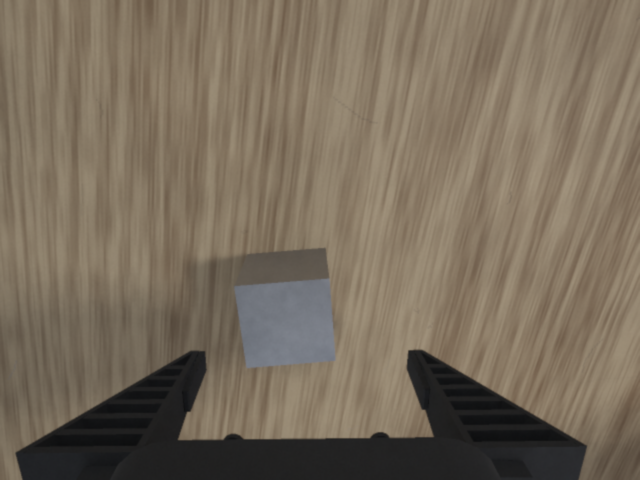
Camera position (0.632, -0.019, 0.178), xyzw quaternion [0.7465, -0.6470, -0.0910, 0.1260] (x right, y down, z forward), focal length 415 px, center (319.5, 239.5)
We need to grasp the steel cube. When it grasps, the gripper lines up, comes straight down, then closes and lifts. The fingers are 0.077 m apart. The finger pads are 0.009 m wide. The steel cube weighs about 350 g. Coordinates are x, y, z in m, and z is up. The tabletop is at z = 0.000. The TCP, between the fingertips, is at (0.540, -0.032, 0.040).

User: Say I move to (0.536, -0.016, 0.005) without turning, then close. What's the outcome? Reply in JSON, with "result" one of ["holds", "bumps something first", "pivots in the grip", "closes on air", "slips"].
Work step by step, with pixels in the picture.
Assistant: Open fingertips: (189, 320) and (355, 319)
Their height above the table: 0.005 m
Way in: clear.
The fingers overlap it by 0.031 m from their tips.
Width at the pads: 0.035 m
Once gripped, the pads press on it head-on.
Weight: about 350 g
Center of mass: (288, 303), 0.016 m horizontally from the middle of where it's gripped
The pads can hold that.
Answer: {"result": "holds"}
